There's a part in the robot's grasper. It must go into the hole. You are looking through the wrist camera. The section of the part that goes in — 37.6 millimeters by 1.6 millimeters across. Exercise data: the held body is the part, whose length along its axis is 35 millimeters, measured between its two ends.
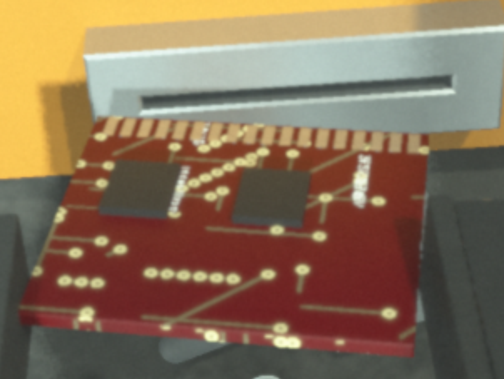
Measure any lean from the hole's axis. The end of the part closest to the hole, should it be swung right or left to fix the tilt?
It should be swung left.
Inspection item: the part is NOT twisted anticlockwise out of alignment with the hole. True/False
True
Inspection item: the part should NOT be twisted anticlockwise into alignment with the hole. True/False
False
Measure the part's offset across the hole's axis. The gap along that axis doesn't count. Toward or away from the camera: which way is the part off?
Toward the camera
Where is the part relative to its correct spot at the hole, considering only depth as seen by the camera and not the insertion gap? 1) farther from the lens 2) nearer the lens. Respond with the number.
2
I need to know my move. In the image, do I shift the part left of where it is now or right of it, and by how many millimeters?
Right of it, 5 mm
